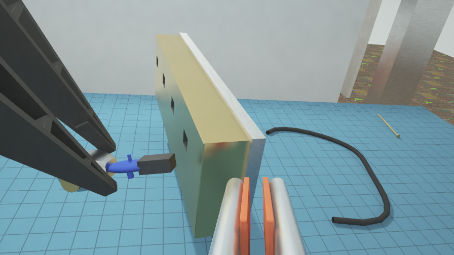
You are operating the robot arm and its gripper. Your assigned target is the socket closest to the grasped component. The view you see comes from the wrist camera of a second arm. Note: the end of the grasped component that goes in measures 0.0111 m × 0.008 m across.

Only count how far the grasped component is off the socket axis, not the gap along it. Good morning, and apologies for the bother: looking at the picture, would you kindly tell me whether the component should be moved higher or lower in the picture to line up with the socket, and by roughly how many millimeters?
Higher, by 12 mm
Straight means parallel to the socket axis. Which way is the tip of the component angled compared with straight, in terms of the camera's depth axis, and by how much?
Toward the camera, 27°
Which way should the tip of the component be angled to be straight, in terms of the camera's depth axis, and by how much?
Away from the camera, 27°
